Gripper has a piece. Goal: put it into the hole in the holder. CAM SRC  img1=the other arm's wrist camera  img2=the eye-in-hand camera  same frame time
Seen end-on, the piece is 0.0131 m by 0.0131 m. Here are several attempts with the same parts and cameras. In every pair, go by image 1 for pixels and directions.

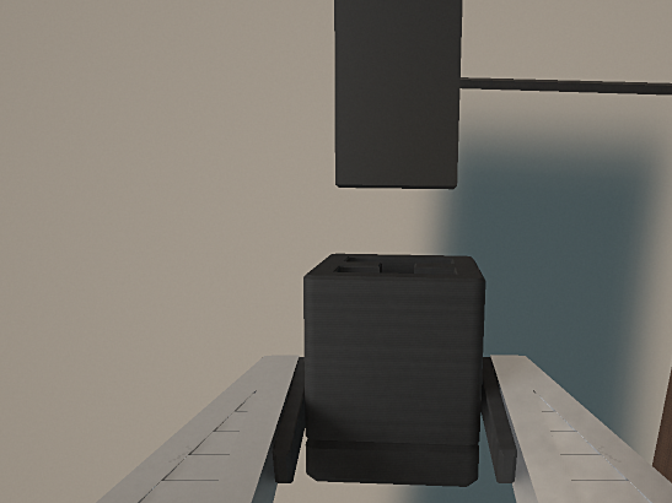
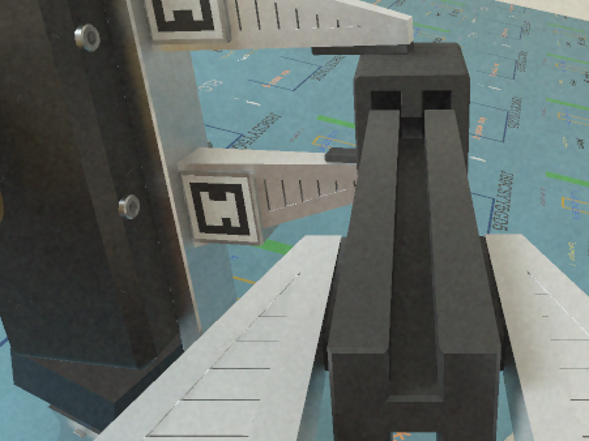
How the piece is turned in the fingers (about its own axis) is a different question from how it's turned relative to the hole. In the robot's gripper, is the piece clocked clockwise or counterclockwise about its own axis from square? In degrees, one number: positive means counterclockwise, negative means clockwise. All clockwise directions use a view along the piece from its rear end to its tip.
0

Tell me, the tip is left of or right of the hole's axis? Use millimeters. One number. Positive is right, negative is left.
0

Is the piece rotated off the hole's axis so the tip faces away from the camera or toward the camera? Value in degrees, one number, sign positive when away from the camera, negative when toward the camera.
0

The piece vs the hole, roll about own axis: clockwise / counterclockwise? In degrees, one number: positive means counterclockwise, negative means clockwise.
0

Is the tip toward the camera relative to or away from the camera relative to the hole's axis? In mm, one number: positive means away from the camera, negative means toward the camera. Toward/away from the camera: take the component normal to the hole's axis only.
0

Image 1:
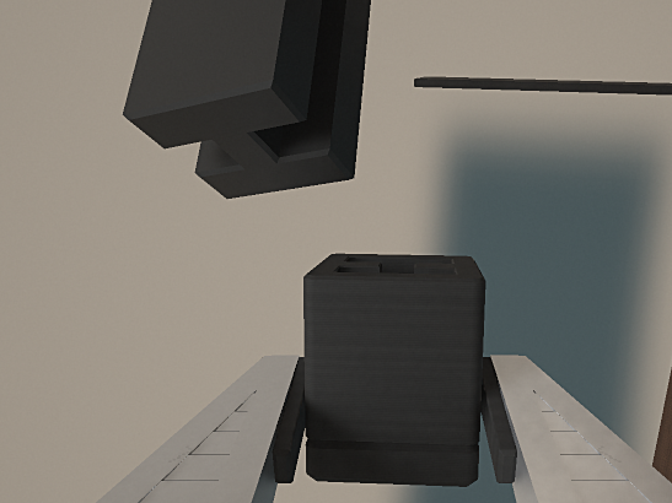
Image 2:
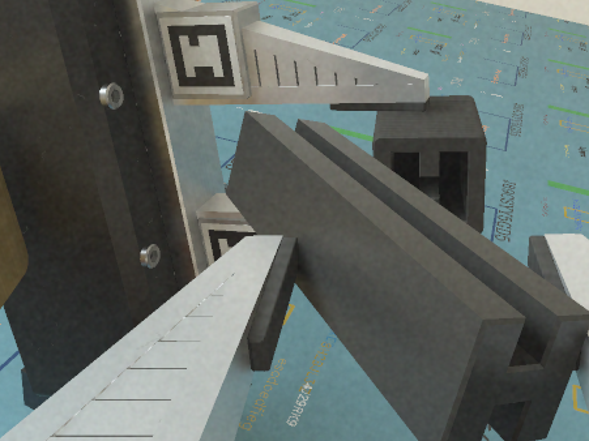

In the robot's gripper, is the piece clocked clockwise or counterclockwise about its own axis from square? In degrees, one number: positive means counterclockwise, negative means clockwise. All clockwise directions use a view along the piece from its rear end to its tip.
-20

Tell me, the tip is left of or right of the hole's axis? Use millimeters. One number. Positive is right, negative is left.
-15

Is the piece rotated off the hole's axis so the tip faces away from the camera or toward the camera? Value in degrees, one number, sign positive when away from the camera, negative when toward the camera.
-31

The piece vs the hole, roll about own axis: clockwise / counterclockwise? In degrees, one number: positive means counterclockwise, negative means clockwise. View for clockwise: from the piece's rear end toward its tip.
-19

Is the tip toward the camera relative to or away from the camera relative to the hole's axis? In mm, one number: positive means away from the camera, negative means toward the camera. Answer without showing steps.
-22

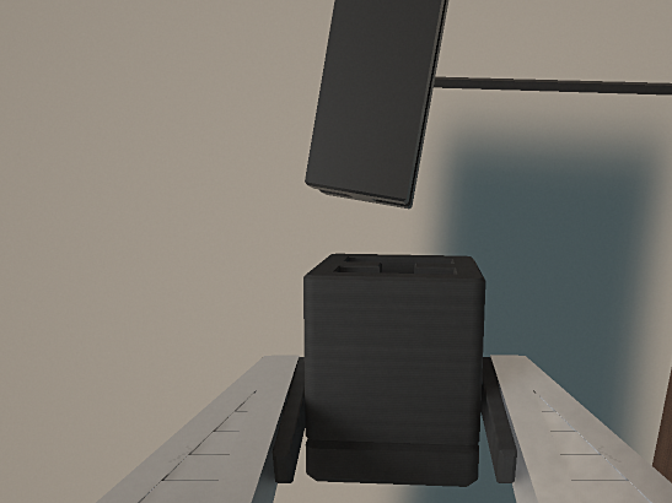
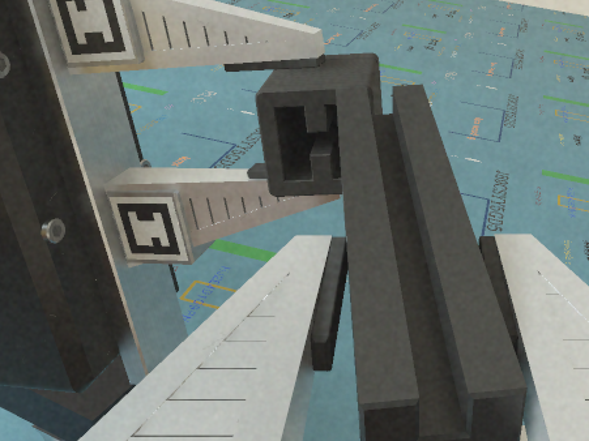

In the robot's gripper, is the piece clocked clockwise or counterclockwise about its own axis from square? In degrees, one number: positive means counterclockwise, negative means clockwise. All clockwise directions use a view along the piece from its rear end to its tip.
-1

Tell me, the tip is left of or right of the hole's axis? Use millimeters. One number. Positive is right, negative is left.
-5

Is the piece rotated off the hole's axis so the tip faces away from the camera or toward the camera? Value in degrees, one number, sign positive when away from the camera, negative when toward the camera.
-6

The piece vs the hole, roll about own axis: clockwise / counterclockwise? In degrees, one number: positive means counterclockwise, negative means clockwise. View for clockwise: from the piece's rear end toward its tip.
-2

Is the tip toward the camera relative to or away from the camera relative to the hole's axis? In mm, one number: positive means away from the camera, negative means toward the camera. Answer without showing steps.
12

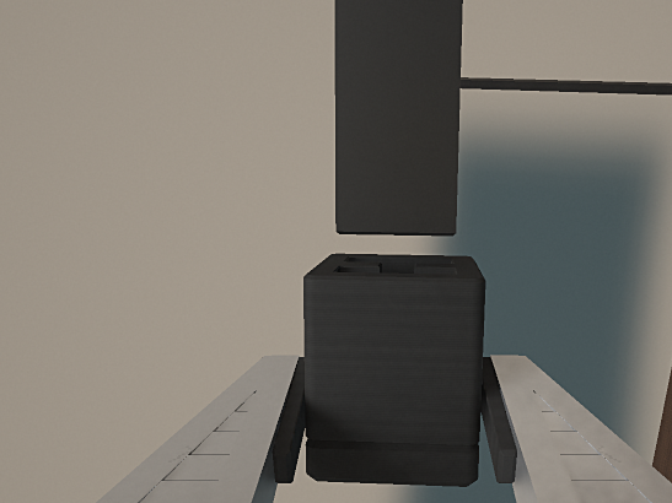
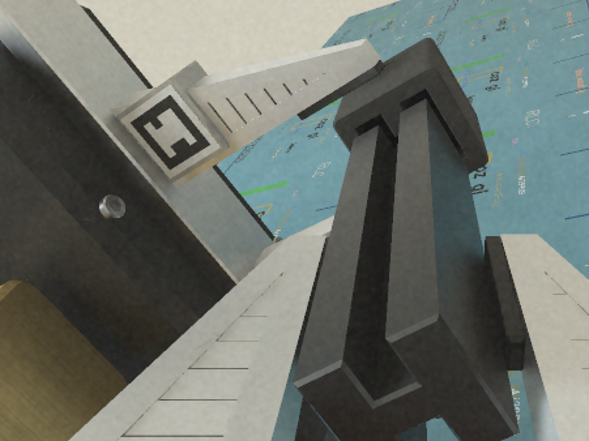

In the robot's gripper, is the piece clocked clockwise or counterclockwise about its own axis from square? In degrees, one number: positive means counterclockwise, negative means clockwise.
30

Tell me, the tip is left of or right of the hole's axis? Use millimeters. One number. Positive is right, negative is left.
0

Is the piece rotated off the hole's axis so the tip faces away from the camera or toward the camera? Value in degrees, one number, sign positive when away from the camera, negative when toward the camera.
0

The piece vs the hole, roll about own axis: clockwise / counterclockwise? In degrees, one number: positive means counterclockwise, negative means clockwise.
0

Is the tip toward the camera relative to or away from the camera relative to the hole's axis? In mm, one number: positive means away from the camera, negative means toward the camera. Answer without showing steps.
0
